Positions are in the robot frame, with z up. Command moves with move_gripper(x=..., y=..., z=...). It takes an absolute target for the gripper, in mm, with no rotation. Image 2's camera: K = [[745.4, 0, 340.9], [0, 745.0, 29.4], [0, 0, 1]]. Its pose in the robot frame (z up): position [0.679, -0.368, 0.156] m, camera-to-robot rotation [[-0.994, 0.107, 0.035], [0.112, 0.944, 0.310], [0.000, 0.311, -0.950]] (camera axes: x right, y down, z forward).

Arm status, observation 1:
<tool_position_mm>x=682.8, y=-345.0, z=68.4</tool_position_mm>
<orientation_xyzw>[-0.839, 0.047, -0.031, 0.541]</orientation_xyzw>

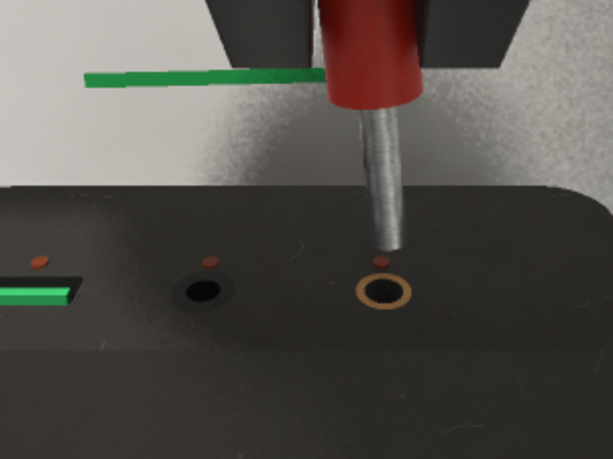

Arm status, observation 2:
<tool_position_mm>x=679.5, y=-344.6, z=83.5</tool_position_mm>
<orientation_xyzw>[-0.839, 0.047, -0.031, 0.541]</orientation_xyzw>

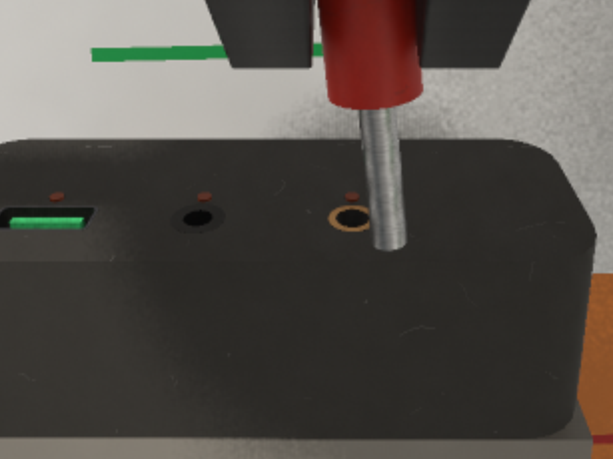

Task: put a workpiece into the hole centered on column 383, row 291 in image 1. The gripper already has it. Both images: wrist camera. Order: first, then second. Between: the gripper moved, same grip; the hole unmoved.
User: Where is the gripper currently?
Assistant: x=679.5, y=-344.6, z=83.5
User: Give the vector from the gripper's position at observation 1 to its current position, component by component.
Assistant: x=-3.3, y=0.4, z=15.1
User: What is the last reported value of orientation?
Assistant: [-0.839, 0.047, -0.031, 0.541]
